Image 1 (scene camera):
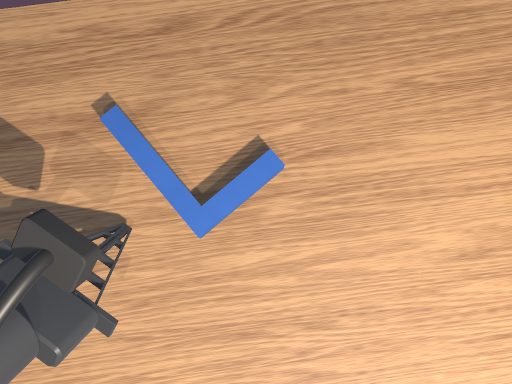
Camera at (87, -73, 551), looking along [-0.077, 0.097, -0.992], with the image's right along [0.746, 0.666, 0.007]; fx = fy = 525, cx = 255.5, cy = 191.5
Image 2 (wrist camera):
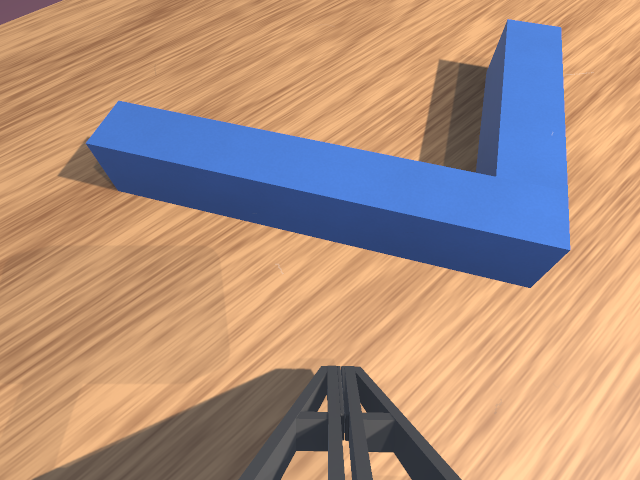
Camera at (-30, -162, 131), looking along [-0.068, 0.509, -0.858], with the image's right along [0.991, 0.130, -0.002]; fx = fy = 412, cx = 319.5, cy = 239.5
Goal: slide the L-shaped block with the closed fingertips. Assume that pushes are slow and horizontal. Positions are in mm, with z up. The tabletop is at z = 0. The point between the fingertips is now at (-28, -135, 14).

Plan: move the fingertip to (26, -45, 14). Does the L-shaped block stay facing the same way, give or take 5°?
No

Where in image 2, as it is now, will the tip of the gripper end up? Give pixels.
(507, 153)

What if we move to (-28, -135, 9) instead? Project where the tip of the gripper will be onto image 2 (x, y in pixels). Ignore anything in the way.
(339, 380)

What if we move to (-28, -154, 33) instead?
(335, 446)
